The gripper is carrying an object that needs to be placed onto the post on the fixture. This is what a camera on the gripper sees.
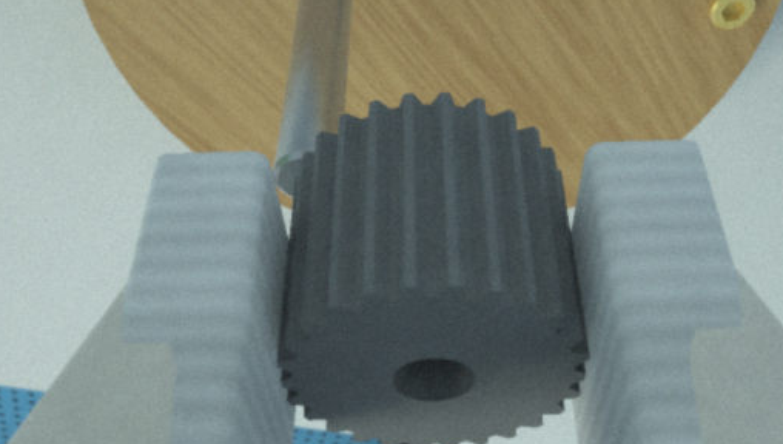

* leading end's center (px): [428, 198]
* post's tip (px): [306, 180]
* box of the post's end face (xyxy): [278, 158, 334, 201]
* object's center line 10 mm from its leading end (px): [431, 284]
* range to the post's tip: 8.0 cm
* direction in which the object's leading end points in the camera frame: [-0.02, -0.82, 0.57]
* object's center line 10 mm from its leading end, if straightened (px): [430, 280]
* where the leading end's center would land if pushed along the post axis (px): [428, 177]

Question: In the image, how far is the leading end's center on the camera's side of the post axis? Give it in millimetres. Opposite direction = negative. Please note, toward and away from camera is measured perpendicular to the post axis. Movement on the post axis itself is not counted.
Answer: 1.2

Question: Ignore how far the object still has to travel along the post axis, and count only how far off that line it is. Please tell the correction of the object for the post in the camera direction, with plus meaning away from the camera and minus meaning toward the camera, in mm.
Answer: +1.2 mm

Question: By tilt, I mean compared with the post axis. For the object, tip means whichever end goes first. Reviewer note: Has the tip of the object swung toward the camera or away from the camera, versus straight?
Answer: The tip has swung 4° toward the camera.

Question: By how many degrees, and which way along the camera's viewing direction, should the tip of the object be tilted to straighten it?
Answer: 4° away from the camera
